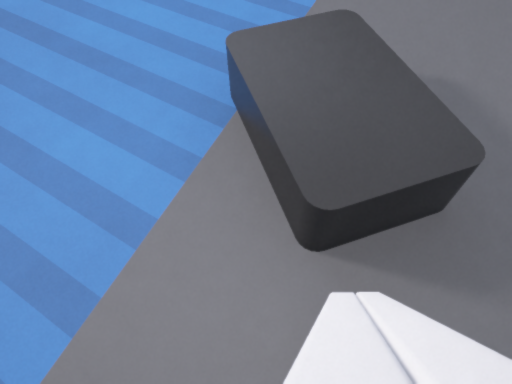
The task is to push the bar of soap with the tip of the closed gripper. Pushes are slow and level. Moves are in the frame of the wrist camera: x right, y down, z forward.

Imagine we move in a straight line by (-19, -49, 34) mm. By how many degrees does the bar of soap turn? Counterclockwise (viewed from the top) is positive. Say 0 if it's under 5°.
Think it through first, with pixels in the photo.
The push goes from (352, 312) to (275, 146).
In the photo, it goes mostly up.
The center of mass is at (331, 115).
The push's line passes left of the center of mass.
Pushing up, left of the center of mass, turns it clockwise.
Answer: -22
